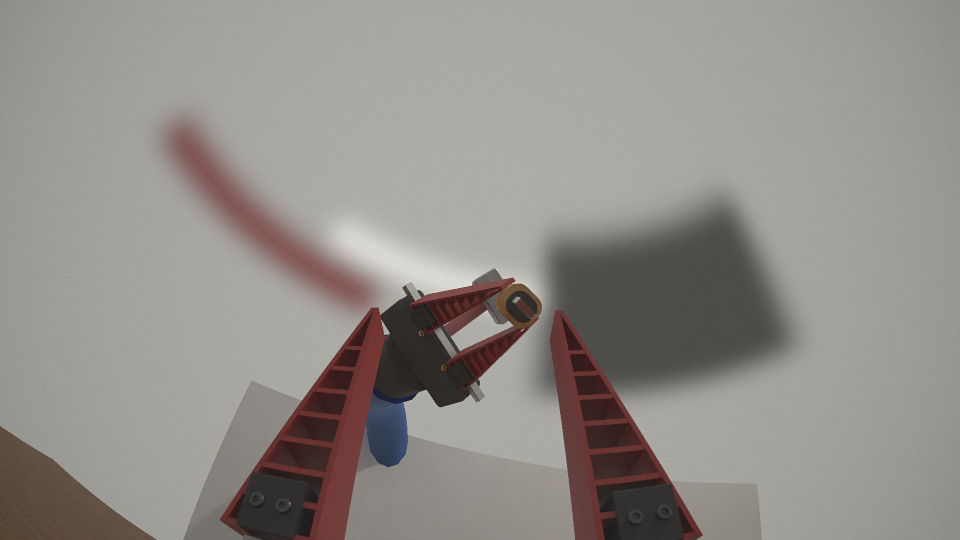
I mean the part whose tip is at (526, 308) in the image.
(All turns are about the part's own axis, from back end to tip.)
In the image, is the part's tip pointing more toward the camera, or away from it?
Toward
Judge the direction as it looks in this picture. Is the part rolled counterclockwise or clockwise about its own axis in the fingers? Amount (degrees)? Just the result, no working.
12 degrees counterclockwise
